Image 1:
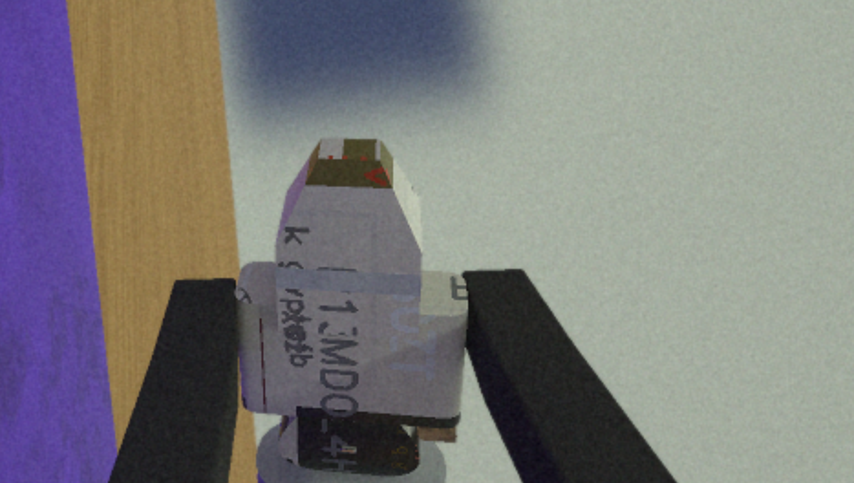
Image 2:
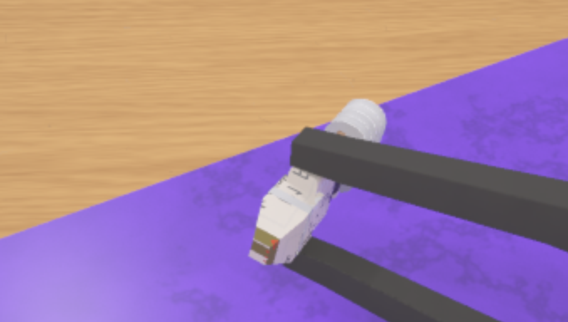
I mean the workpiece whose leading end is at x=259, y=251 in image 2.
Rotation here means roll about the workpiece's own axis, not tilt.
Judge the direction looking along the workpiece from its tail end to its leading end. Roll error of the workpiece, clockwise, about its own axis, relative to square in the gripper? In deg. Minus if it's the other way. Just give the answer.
-9
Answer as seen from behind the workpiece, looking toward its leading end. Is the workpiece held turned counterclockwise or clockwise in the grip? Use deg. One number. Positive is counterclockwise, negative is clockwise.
9
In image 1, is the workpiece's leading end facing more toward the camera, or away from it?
Toward
